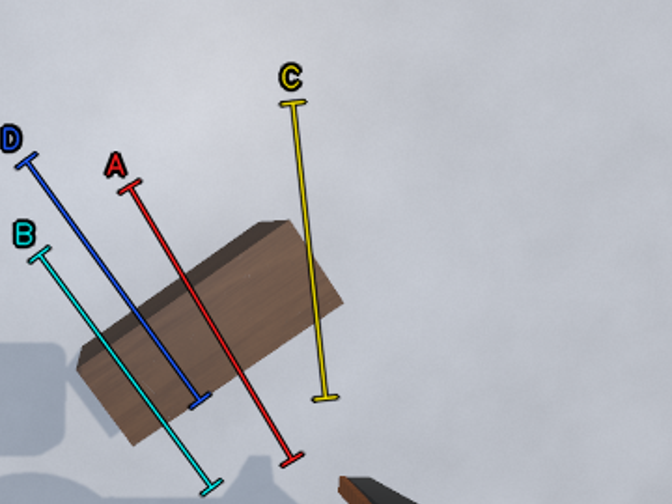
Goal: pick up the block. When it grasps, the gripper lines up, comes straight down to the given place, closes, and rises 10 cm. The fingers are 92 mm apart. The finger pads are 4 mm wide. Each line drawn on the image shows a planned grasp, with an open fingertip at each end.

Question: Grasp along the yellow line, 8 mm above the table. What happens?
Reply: A finger catches its edge, and pushes it aside.
